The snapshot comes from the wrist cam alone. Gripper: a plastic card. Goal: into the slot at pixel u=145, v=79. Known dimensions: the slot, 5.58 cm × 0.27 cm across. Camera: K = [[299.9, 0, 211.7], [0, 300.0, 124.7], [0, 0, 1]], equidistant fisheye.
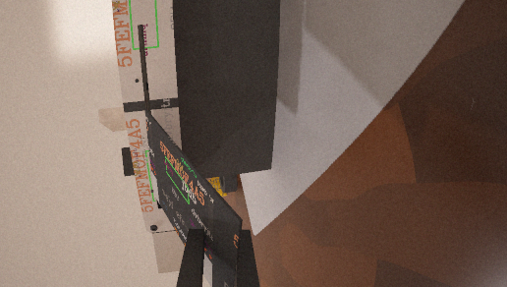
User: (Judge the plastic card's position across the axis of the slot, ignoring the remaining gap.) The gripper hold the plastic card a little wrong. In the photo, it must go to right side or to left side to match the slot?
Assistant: Left side
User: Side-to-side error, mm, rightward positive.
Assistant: 3.4 mm
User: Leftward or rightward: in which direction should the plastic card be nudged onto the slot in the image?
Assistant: Leftward
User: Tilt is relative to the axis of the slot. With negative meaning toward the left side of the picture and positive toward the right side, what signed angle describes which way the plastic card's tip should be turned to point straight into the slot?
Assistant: +17°
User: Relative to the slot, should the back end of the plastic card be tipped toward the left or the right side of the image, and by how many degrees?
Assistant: Toward the left side, 17 degrees
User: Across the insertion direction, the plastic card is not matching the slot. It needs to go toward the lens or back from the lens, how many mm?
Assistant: Toward the lens, 39.3 mm.
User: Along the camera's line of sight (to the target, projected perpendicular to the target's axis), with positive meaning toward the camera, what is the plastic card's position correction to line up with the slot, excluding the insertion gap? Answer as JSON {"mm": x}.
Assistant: {"mm": 39.3}
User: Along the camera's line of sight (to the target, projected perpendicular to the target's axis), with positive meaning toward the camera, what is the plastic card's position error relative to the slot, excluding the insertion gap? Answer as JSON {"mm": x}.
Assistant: {"mm": -39.3}
